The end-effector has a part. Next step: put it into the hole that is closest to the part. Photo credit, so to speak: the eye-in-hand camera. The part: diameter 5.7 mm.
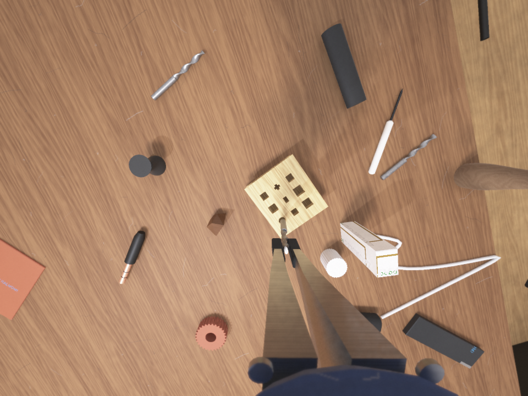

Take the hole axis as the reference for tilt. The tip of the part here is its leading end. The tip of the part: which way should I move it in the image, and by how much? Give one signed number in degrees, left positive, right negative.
4°
